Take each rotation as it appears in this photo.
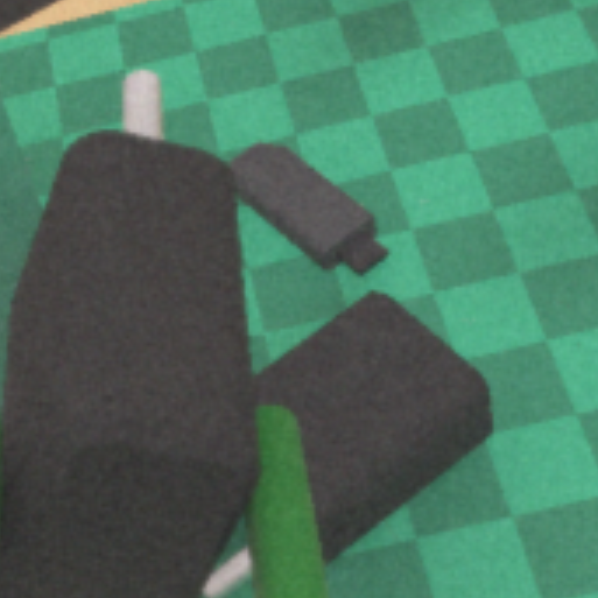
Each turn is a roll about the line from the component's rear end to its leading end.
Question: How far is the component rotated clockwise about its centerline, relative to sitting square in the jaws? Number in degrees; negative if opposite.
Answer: 17

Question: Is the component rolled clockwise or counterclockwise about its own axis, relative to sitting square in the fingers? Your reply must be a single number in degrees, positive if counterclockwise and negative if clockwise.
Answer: -17
